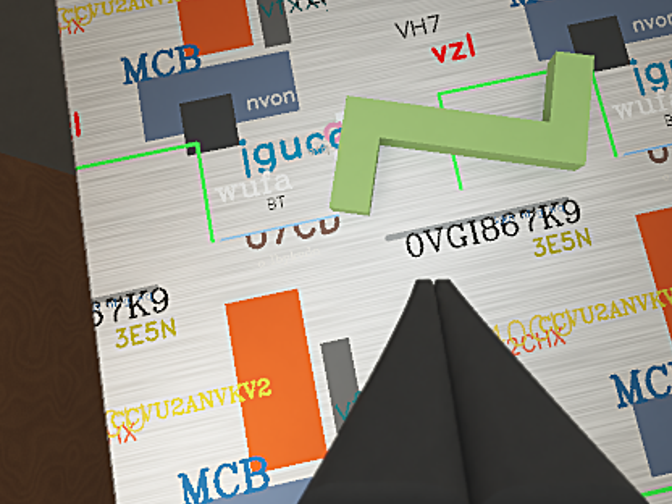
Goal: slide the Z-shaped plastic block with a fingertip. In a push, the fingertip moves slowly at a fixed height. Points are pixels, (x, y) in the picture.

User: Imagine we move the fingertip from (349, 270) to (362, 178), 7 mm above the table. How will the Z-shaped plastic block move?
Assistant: It slides, and turns clockwise by about 10° (seen from above).
